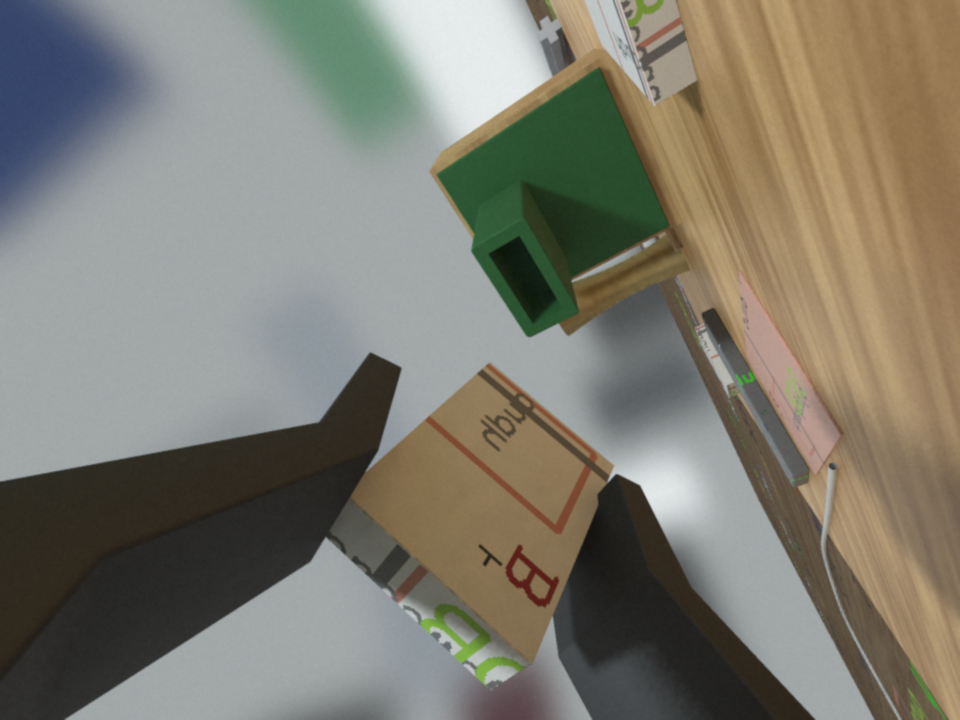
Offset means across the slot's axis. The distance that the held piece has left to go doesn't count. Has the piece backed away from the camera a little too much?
No
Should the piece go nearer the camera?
No
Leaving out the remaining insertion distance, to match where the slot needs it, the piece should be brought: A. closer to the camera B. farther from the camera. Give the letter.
B
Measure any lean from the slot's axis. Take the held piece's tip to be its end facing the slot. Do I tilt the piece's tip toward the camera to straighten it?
Yes.
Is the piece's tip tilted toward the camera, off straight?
No.
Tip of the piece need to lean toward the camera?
Yes
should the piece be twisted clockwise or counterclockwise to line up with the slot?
clockwise
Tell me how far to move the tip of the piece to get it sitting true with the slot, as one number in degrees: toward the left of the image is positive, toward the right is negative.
22°
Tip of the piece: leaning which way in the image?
Right
